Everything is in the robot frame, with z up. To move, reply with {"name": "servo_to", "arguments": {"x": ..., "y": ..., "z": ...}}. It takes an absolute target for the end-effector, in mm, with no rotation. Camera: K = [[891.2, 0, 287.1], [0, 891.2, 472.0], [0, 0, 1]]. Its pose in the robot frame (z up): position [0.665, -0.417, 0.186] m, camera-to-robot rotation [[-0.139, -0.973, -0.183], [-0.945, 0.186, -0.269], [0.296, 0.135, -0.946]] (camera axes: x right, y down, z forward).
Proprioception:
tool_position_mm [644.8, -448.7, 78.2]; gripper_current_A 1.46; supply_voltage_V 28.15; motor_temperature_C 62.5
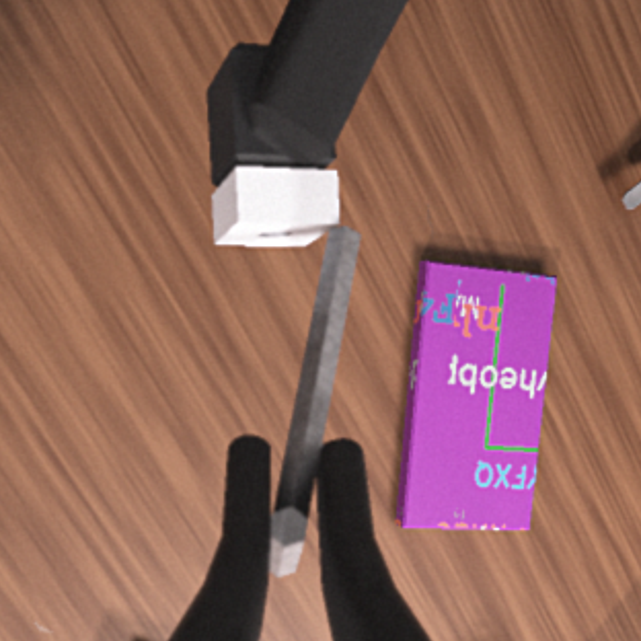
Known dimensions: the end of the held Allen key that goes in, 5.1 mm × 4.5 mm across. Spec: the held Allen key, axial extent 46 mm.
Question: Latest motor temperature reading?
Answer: 62.5 C
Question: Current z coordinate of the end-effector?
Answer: 78.2
